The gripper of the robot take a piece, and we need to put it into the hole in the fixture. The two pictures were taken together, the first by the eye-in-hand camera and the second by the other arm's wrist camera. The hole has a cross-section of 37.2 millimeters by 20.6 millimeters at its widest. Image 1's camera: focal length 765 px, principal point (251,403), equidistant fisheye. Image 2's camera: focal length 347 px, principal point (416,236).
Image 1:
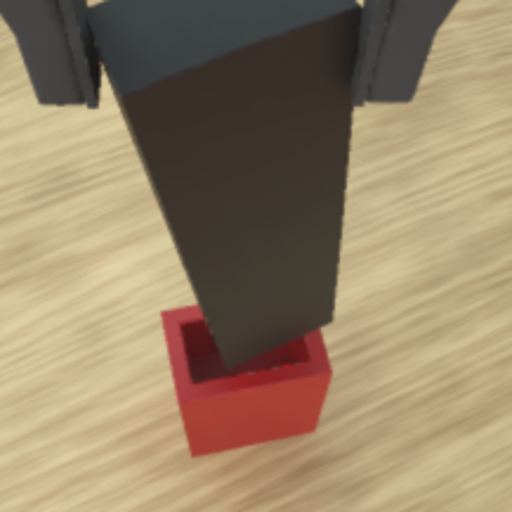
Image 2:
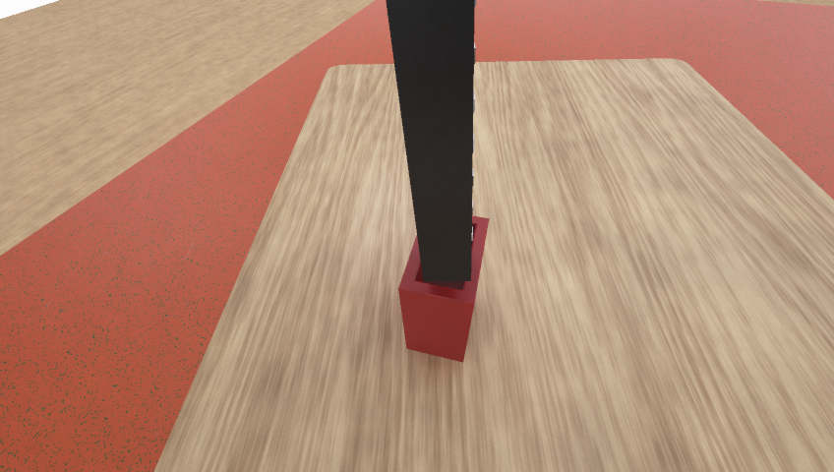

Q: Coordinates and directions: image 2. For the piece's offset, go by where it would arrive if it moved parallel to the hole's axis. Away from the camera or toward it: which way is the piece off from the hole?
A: toward

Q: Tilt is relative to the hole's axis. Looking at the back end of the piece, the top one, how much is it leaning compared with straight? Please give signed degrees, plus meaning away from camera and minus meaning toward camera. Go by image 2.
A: +7°

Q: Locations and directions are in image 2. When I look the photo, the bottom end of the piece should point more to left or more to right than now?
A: left

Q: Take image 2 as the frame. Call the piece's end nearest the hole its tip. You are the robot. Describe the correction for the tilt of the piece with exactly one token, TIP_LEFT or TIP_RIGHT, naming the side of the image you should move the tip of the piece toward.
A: TIP_LEFT

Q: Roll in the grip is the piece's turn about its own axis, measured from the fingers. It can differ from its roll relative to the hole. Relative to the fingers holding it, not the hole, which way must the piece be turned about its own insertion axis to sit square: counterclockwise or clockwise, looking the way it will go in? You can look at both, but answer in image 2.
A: Clockwise

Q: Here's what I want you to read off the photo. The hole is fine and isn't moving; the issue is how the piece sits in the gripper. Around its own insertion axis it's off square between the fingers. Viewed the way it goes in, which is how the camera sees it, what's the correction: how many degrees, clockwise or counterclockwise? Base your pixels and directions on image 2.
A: 23 degrees clockwise

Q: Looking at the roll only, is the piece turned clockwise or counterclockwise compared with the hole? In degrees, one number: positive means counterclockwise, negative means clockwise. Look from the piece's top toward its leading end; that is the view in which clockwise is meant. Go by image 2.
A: +11

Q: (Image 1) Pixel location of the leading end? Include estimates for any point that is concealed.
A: (267,319)

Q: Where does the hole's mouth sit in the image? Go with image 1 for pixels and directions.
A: (245,340)

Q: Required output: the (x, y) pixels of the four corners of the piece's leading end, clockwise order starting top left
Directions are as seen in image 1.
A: (203,317), (307,271), (333,322), (227,370)

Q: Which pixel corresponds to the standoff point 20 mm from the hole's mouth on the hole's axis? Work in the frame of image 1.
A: (245,313)

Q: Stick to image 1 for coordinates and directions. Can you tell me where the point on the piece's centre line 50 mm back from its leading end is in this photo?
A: (257,253)

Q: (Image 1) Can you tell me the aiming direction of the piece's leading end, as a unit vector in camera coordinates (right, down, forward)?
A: [0.07, 0.21, 0.97]

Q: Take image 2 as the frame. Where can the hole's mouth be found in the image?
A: (447,250)

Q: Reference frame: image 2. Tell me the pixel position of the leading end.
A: (447,249)

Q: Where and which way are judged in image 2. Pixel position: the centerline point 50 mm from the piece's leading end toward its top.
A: (441,139)

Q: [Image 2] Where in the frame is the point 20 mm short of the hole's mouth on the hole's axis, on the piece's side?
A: (449,220)

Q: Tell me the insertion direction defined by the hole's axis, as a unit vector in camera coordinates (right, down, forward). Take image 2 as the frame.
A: [0.03, 0.64, 0.76]

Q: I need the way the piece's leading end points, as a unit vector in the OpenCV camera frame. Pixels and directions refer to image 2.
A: [0.10, 0.73, 0.68]

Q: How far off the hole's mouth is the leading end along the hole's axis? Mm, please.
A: 9.9 mm

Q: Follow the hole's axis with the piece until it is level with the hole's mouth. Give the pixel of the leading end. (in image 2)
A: (446,263)

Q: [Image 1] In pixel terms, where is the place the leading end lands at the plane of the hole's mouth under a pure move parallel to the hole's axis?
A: (267,333)

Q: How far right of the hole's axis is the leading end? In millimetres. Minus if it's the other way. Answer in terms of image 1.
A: +6.8

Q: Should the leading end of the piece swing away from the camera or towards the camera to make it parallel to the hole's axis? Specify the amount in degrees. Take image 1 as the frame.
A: towards, 7°
